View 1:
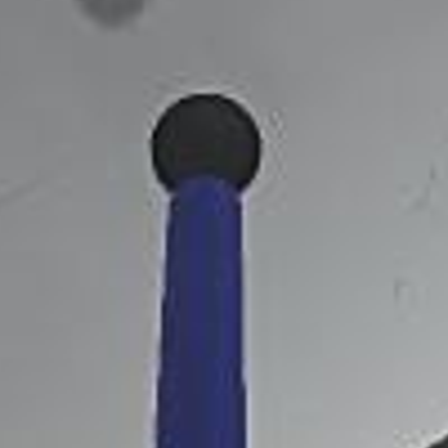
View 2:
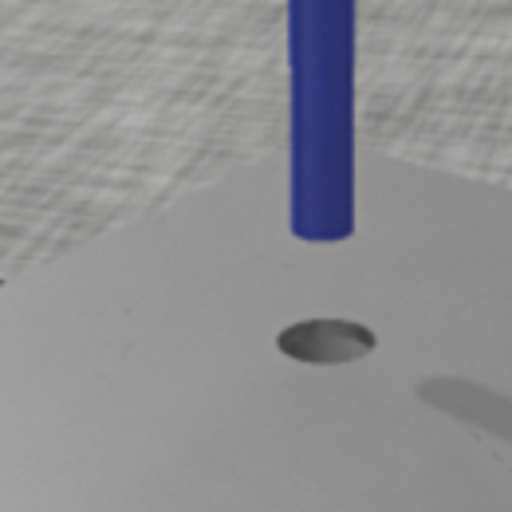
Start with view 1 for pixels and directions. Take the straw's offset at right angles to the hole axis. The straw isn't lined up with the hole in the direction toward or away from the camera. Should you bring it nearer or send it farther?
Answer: Nearer

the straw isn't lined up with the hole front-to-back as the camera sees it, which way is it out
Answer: back, away from the camera
